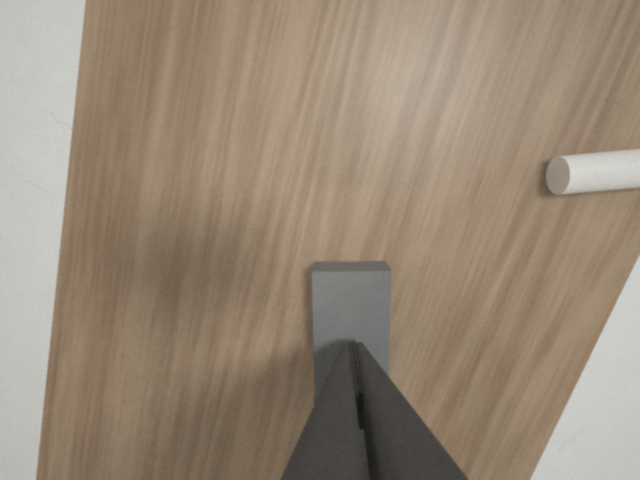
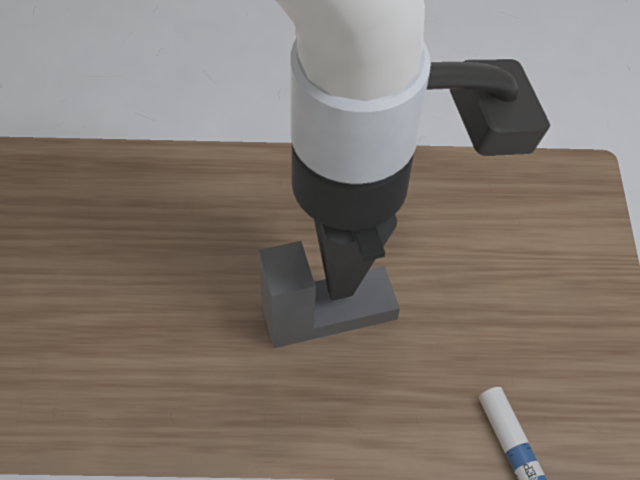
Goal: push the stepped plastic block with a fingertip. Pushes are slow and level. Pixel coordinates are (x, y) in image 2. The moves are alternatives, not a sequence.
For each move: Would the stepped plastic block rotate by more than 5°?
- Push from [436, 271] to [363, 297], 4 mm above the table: No
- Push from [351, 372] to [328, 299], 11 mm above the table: Yes
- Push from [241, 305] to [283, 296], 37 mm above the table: No
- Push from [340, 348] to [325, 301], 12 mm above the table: Yes
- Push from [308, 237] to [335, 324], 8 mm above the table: Yes
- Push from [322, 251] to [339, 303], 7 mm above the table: Yes
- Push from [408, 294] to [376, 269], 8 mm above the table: Yes
